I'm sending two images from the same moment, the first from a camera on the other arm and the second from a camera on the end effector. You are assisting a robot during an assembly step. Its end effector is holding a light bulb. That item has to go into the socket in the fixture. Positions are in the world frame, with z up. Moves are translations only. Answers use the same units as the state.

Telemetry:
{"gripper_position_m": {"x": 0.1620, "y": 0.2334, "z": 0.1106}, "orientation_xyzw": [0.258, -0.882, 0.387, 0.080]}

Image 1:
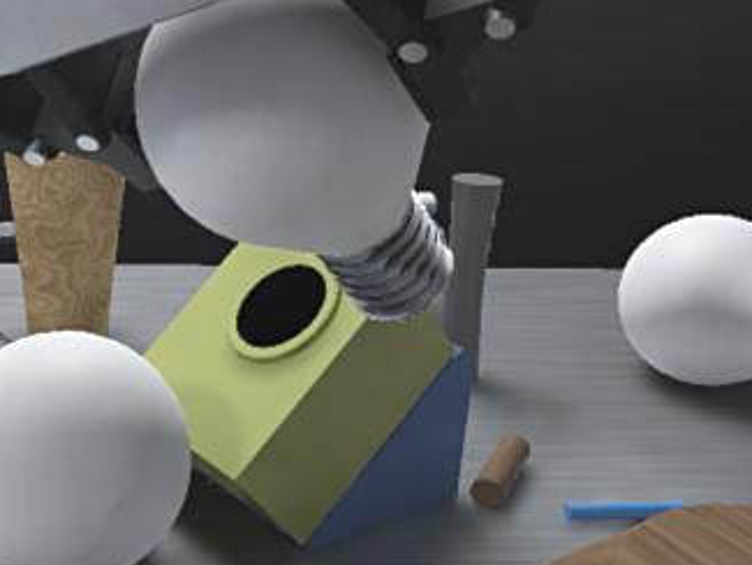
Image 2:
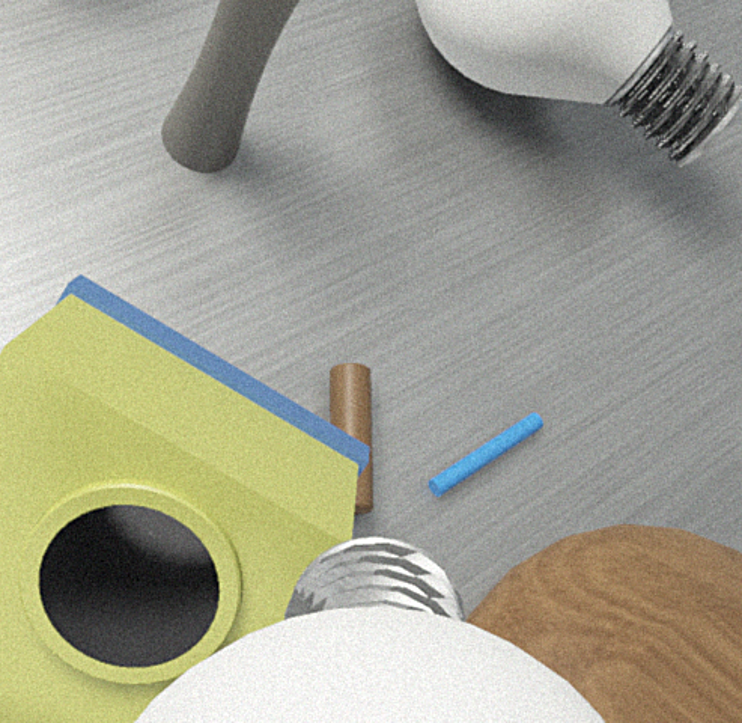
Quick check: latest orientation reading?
[0.258, -0.882, 0.387, 0.080]
